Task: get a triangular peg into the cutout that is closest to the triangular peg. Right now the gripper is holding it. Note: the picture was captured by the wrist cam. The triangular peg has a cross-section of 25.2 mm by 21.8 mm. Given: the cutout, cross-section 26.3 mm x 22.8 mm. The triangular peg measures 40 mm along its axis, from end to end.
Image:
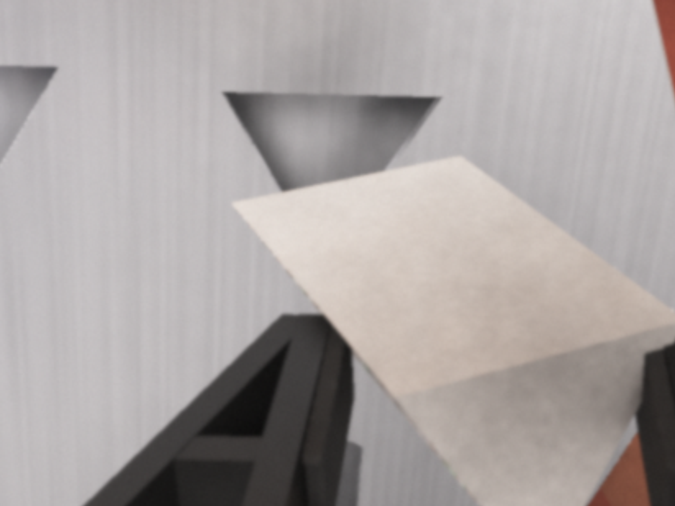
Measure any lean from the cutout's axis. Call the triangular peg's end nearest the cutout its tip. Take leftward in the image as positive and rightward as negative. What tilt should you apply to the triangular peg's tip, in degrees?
-16°
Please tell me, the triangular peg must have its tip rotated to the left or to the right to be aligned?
To the right.
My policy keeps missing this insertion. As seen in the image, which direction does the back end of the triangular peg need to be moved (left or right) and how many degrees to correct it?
Left, 16 degrees
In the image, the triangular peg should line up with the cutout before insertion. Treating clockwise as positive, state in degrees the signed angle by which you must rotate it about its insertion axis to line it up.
+6°
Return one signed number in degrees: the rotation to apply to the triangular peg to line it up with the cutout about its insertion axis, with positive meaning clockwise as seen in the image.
6
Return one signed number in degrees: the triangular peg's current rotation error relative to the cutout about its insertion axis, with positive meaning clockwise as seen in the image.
-6
